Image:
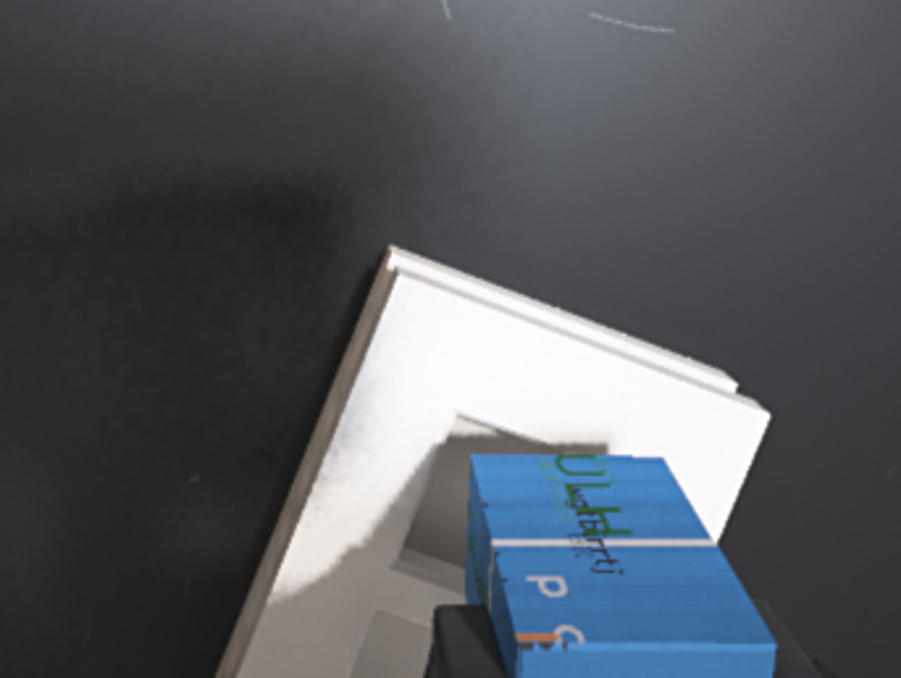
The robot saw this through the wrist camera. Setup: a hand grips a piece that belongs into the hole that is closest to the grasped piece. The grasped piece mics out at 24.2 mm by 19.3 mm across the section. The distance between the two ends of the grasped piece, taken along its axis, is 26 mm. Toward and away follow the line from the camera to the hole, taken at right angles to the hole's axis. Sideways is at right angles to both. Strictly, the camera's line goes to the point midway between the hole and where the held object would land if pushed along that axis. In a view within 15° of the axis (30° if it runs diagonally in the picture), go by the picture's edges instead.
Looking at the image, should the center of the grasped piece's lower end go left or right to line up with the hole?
Left
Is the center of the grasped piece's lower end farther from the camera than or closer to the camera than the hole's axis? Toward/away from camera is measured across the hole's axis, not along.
Closer
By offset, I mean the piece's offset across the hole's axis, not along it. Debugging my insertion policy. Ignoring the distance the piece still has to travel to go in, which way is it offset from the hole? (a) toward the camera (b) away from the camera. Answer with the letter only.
a
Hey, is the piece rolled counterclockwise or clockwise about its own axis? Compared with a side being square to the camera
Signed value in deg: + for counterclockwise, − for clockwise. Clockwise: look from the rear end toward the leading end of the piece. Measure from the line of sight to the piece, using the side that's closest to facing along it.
-21
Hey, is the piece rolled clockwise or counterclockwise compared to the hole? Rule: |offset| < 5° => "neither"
Counterclockwise
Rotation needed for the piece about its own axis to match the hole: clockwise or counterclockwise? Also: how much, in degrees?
Clockwise, 21°
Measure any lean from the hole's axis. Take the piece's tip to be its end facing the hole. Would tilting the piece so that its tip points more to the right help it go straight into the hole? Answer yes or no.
no
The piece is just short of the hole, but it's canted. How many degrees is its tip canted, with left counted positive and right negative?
-4°
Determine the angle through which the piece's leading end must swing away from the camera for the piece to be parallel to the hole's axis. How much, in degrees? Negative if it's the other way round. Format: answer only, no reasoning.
5
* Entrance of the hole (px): (518, 523)
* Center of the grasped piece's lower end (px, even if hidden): (561, 521)
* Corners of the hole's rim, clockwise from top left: (457, 417), (637, 483), (577, 627), (398, 564)
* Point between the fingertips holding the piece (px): (599, 630)
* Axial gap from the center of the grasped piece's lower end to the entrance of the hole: 8.0 mm
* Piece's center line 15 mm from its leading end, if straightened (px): (605, 613)
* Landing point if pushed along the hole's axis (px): (543, 482)
